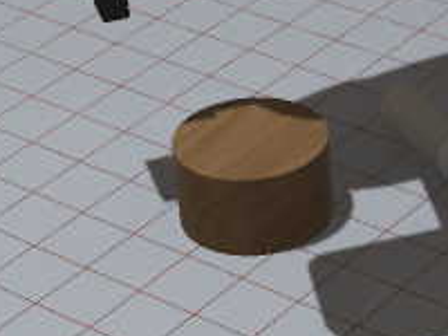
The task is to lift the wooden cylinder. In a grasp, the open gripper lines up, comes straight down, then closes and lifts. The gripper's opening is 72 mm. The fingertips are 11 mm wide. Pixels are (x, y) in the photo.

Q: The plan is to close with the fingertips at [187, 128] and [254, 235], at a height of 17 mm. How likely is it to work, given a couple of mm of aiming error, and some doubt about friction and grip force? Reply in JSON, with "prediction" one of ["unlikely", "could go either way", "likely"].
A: {"prediction": "likely"}
